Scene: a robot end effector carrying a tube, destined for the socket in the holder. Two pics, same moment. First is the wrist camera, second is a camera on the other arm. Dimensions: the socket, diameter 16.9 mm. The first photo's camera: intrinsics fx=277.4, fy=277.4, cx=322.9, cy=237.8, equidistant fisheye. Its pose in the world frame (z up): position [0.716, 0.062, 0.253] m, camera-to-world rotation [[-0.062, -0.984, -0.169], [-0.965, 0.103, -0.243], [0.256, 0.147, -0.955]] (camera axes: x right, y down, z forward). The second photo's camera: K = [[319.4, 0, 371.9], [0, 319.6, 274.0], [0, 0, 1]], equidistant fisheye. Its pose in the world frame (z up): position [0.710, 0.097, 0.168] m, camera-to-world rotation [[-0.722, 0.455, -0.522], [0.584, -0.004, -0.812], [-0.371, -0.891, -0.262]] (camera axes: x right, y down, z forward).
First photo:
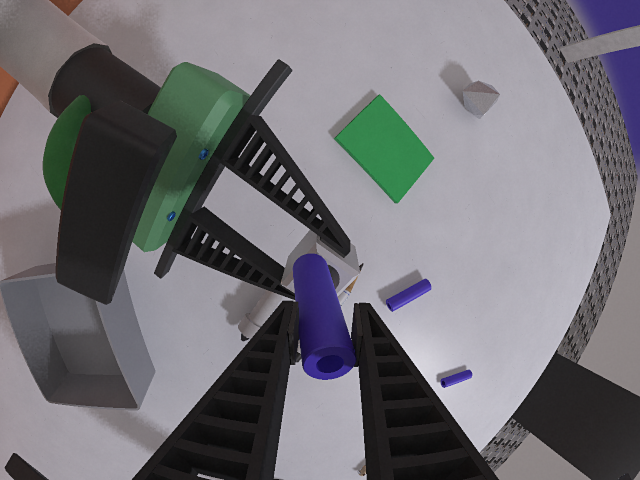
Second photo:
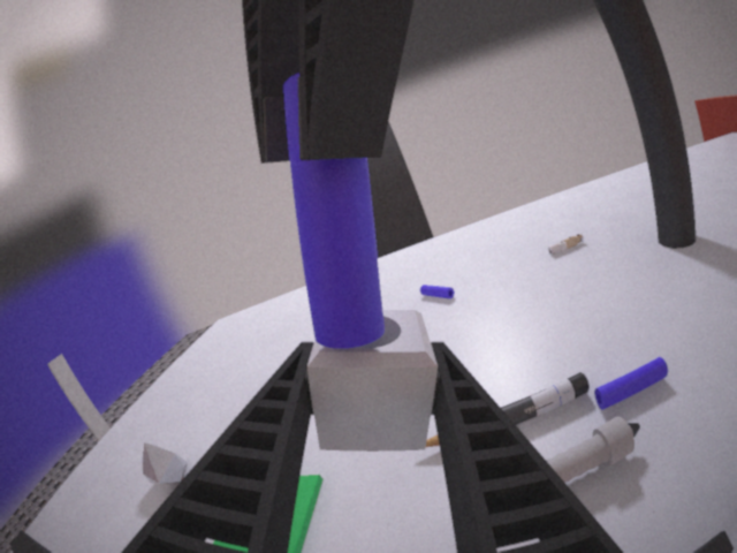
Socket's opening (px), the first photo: (321, 279)
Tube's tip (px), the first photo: (310, 269)
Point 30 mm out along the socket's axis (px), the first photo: (318, 324)
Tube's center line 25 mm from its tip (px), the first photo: (317, 304)
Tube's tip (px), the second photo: (349, 332)
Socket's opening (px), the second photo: (366, 329)
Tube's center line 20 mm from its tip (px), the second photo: (337, 239)
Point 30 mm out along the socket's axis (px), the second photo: (365, 203)
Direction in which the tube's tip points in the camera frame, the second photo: [0.10, 0.97, 0.22]
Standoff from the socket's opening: 0.0038 m
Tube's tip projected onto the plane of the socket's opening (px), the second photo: (350, 347)
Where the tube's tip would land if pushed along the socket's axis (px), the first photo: (310, 264)
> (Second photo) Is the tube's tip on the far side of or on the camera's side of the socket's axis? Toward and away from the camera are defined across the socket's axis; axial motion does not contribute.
Camera's side
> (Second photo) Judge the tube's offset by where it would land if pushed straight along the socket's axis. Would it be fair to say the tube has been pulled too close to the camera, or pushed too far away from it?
pulled
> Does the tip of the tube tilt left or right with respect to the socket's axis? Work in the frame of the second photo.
Right
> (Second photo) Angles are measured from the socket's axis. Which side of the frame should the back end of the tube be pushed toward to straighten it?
Right
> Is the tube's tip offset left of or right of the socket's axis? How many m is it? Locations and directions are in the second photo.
0.0038 m left
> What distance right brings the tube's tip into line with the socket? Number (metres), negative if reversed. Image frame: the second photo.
0.0038
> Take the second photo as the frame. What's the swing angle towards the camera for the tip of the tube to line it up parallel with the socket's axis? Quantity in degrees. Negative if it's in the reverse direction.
-7.2
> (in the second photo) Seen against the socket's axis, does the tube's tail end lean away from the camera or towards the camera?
Away
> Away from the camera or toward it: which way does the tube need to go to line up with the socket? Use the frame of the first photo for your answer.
away
